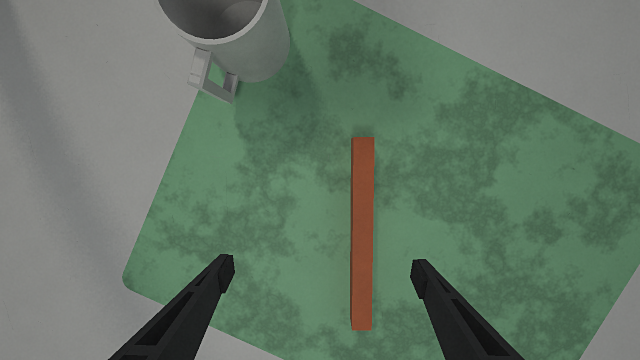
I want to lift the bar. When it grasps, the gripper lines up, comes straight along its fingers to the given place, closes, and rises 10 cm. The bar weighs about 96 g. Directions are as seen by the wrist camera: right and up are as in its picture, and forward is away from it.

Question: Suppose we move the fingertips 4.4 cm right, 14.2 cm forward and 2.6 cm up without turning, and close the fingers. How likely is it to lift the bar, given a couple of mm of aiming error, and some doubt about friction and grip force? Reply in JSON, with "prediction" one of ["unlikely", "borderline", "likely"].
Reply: {"prediction": "borderline"}

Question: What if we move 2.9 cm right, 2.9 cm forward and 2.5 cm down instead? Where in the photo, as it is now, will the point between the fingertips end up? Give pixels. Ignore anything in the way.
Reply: (371, 292)

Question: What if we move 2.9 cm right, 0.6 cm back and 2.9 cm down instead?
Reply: (384, 333)

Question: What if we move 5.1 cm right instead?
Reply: (428, 265)

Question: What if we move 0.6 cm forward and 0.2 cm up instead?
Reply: (322, 257)
